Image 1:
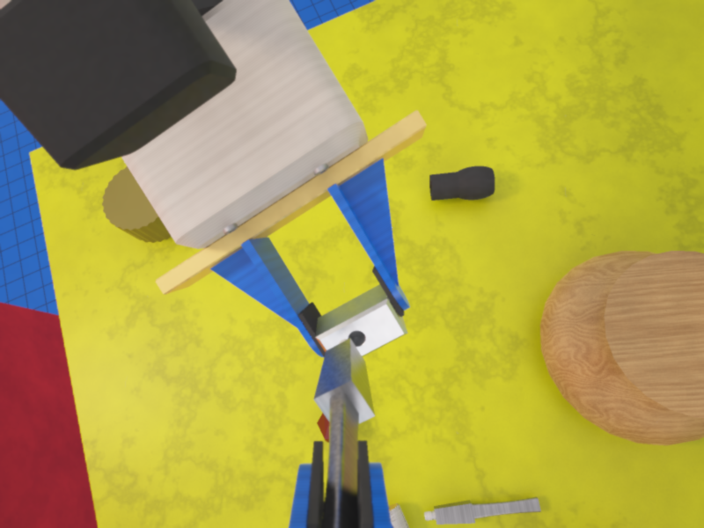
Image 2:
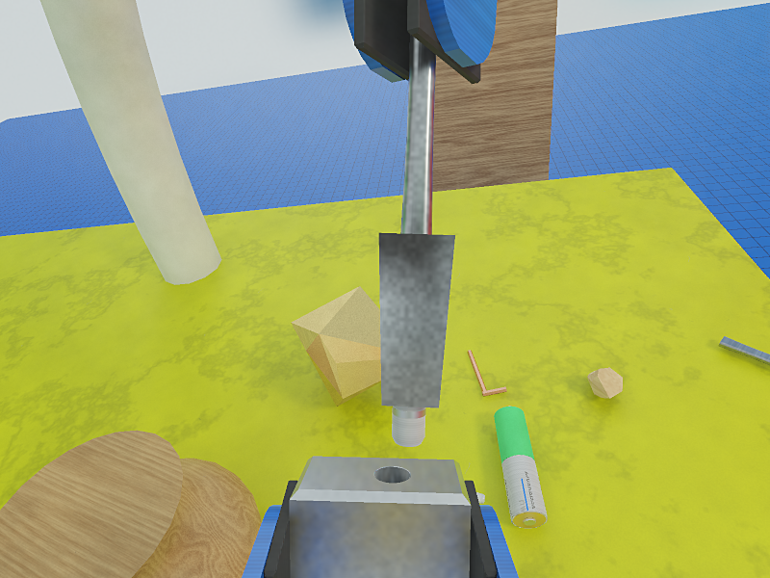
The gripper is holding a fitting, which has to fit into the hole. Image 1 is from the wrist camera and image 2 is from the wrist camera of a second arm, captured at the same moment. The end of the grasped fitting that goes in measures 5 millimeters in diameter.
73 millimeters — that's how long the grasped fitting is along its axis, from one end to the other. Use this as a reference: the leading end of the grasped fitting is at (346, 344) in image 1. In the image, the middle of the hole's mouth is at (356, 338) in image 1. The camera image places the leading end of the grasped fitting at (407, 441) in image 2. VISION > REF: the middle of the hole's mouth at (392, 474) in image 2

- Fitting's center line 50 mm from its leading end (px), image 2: (420, 102)
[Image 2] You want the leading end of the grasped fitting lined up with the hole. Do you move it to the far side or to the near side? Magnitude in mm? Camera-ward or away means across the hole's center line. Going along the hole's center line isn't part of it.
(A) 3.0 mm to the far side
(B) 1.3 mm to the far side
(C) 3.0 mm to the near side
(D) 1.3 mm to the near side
A
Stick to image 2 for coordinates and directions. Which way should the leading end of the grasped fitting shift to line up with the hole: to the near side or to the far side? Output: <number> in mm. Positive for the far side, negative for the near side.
3.0
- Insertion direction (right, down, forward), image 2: [-0.01, 1.00, 0.07]
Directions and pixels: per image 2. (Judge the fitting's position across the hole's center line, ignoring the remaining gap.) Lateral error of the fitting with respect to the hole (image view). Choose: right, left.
Right
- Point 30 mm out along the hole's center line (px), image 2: (394, 286)
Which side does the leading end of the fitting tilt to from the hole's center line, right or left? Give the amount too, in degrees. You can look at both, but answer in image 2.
Left, 1 degree
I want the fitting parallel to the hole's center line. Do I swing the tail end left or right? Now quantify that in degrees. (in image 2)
Left, 1 degree
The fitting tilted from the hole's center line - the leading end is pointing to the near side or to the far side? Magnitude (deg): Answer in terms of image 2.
0 degrees
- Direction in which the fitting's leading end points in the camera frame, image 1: [0.00, -0.31, 0.95]
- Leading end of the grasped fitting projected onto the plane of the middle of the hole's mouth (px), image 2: (407, 483)
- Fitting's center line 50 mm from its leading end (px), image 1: (342, 467)
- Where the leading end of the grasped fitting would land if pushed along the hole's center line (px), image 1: (345, 334)
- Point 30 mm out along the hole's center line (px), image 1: (361, 393)
